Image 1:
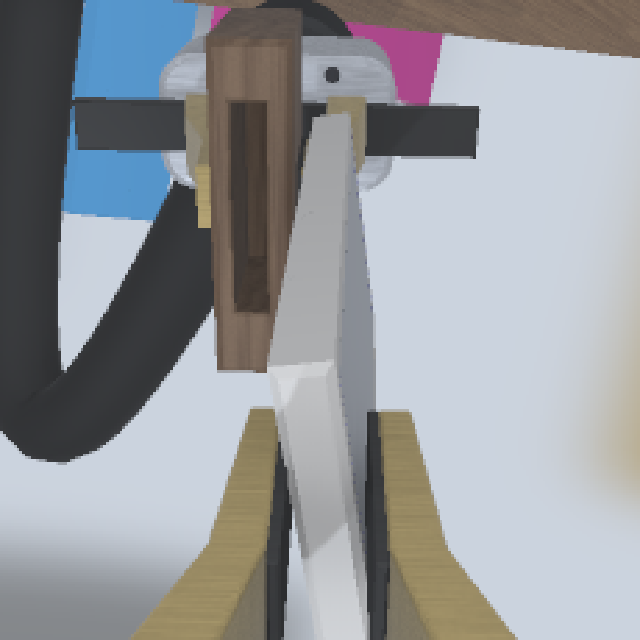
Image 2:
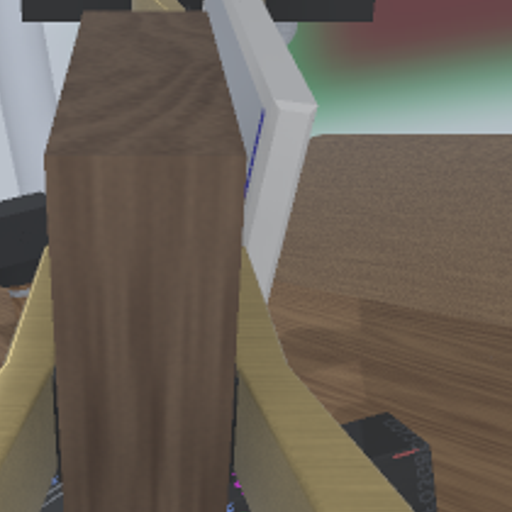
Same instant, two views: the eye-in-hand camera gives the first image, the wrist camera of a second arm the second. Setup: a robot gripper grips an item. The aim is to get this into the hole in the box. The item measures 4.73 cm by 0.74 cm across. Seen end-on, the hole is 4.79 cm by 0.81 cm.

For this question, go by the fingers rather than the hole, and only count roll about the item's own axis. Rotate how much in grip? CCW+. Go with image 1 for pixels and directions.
-8.4°
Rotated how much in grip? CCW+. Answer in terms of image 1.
+8.4°
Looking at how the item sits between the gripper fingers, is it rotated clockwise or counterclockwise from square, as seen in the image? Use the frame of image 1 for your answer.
Counterclockwise
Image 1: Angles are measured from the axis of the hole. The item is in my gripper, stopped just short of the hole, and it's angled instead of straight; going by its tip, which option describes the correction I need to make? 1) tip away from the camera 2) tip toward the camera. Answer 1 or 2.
1
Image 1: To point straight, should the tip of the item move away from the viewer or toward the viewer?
away
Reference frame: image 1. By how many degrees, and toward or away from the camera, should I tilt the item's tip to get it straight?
2.2 degrees, away from the camera.
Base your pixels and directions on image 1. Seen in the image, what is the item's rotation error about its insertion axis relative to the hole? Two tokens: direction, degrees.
anticlockwise 8.4
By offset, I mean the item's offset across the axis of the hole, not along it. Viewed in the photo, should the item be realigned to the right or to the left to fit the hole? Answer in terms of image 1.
Left
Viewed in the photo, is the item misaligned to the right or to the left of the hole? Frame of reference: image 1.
Right
